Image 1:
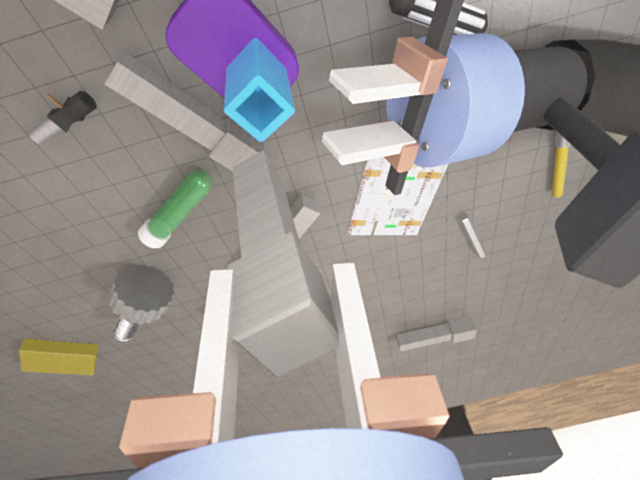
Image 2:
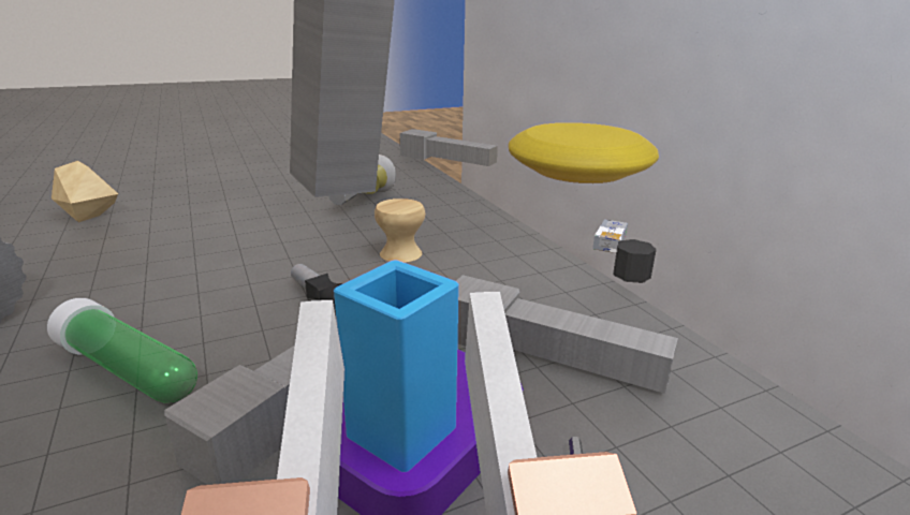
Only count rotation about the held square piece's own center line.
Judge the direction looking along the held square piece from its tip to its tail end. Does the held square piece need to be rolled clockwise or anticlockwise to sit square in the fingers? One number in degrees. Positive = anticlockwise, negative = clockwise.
27
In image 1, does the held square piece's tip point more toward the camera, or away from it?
away
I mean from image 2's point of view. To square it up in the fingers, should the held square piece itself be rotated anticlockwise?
no
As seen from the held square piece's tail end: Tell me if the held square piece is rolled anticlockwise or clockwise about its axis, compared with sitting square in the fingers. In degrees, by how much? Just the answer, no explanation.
27° anticlockwise
